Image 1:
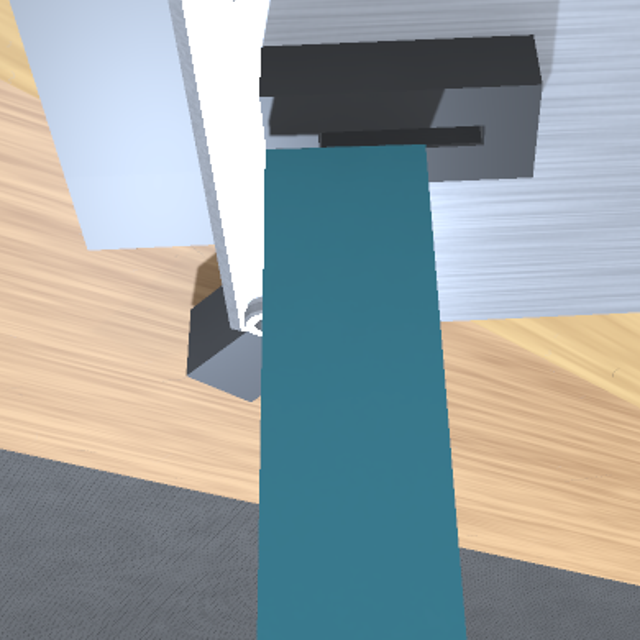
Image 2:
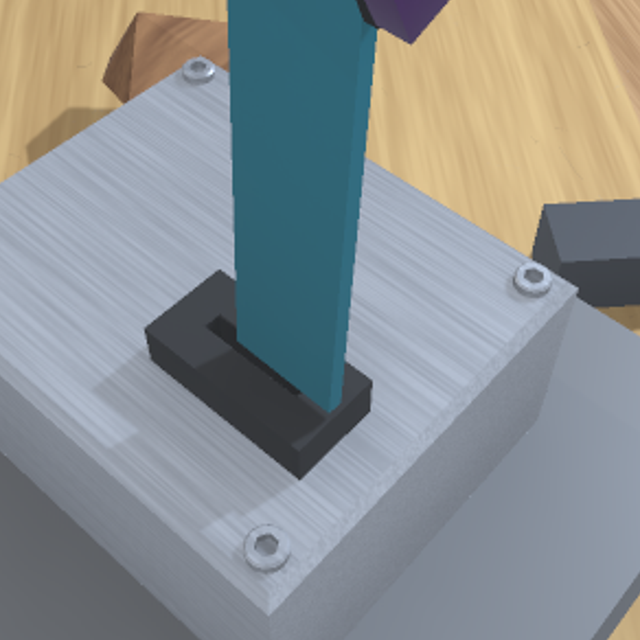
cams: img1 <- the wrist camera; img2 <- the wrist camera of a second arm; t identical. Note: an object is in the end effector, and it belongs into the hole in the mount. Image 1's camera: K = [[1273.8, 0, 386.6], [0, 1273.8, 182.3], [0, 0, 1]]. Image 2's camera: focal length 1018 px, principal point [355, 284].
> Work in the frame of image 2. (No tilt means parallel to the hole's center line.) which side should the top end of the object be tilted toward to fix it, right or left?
left
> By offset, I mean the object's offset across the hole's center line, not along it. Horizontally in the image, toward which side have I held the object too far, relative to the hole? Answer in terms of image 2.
The right.
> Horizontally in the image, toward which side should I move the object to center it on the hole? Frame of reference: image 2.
The left.
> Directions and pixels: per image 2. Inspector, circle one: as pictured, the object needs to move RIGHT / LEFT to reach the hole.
Left
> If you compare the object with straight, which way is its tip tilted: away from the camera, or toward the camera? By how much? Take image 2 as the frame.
Toward the camera, 2 degrees
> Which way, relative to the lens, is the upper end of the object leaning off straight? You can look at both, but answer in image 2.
Away from the lens
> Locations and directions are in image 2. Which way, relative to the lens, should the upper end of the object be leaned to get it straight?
Toward the lens
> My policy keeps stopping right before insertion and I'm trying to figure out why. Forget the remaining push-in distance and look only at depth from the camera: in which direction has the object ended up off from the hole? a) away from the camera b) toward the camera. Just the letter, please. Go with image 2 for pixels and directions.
b
